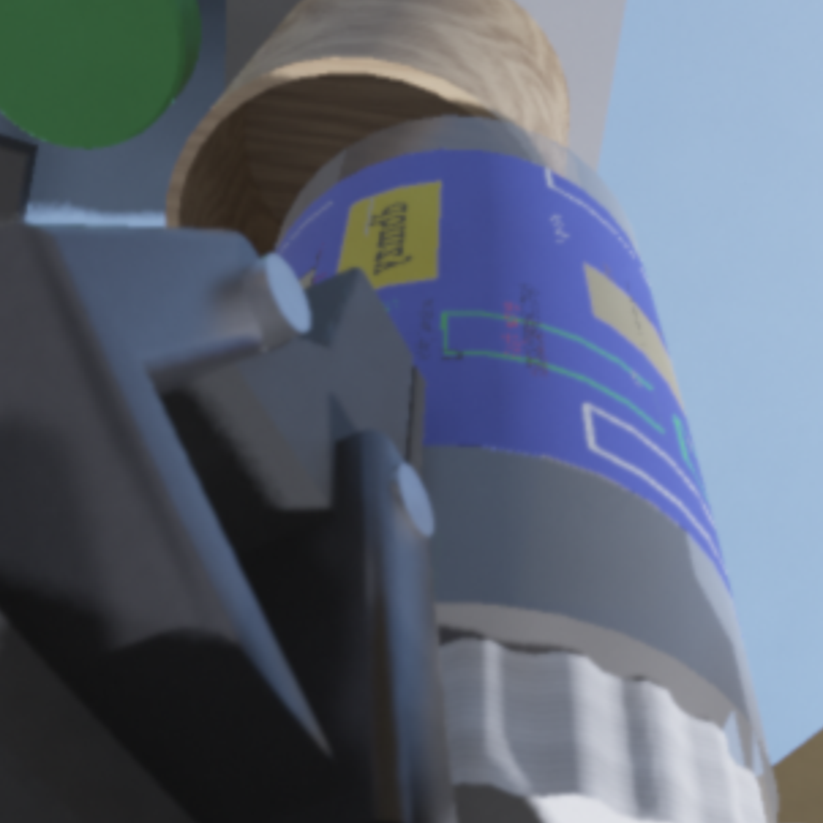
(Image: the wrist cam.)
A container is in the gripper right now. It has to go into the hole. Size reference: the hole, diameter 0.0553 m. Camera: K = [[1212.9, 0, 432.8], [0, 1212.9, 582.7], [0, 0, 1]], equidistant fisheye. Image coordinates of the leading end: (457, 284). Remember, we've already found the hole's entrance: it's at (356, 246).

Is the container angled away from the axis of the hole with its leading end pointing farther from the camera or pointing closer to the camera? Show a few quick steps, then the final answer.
Leading end at (457, 284)
50 mm back along its center line: (454, 488)
If it were straight, that would be at (407, 502)
The difference has a component of 24.5 px closer to the camera
At about 7.04 px/mm, that's 24.5 / 7.04 = 3.5 mm
Its back end leans asin(3.5 / 50) = 4° that way, so its leading end points farther from the camera
Final answer: Farther

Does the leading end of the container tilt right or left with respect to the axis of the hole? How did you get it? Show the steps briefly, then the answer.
Leading end at (457, 284)
50 mm back along its center line: (454, 488)
If it were straight, that would be at (407, 502)
The difference has a component of 40.1 px right
At about 9.05 px/mm, that's 40.1 / 9.05 = 4.4 mm
Its back end leans asin(4.4 / 50) = 5° that way, so its leading end points left
Final answer: Left

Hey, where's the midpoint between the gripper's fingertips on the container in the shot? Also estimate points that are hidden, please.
(450, 640)

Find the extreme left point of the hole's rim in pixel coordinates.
(180, 196)

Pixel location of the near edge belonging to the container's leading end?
(508, 132)

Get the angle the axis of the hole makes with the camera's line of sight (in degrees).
29°

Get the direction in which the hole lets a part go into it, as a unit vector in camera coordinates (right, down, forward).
[0.13, -0.68, 0.73]

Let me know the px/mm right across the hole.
6.7

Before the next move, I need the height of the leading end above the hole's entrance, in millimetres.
5.9 mm

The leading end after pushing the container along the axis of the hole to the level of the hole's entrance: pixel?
(461, 265)
